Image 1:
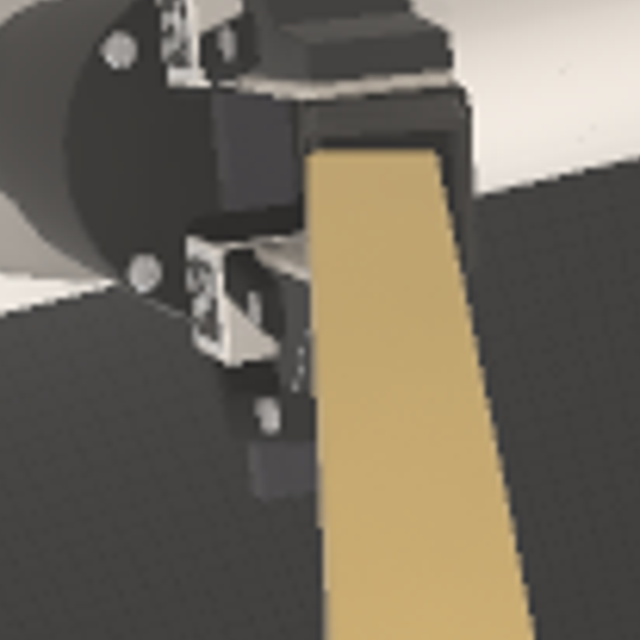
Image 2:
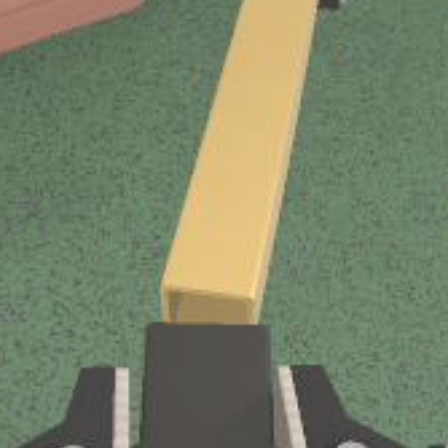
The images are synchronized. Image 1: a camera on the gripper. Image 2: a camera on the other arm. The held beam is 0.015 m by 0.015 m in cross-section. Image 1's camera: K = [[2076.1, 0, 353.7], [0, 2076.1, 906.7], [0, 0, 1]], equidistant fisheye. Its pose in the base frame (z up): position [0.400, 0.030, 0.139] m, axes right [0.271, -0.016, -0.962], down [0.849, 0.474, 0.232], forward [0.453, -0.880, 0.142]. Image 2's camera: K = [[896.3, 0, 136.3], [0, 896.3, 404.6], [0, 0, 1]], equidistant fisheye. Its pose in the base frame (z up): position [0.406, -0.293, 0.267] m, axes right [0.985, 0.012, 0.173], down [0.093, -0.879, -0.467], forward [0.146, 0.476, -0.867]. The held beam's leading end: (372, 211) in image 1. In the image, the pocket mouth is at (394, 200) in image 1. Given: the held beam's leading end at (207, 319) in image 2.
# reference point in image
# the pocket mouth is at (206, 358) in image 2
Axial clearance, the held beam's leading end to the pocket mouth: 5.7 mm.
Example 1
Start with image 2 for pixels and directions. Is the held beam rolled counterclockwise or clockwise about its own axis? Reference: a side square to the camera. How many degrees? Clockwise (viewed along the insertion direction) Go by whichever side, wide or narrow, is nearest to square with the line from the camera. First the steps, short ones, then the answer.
Across its tip, its midline runs from (162, 312) to (253, 326)
Square to the camera, that would run from (162, 308) to (252, 330)
So it's rolled about 9° clockwise
=> 9° clockwise

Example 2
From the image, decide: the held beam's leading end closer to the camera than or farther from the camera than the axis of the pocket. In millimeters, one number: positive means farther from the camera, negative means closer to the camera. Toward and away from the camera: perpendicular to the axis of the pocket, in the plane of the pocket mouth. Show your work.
Tip at (207, 319), pocket at (206, 358)
Gap along the axis ≈ 5.7 mm
Pushed straight in, it lands at (207, 348)
Its miss has a component of 9.7 px closer to the camera
Scale that way ≈ 3.48 px/mm
Offset = 9.7 / 3.48 = 2.8 mm
=> -2.8

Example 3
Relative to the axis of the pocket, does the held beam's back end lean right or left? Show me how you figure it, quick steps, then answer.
Tip at (207, 319)
50 mm back along its center line: (255, 119)
If it were straight, that would be at (207, 114)
The difference has a component of 47.3 px right
At about 5.1 px/mm, that's 47.3 / 5.1 = 9.3 mm
Its back end leans asin(9.3 / 50) = 11° that way, so its tip points left
=> Right
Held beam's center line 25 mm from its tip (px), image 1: (382, 297)
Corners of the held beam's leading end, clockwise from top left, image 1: (306, 153), (437, 150), (436, 268), (309, 271)
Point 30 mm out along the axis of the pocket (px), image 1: (405, 253)
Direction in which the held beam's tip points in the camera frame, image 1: [-0.04, -0.66, 0.75]
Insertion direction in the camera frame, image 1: [-0.02, -0.50, 0.86]
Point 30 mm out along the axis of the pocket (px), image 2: (207, 219)
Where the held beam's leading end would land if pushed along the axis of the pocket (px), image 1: (370, 202)

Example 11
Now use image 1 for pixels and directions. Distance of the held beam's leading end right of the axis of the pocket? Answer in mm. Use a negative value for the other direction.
-2.8

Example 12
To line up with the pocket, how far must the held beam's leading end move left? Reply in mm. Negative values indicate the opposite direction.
-2.8
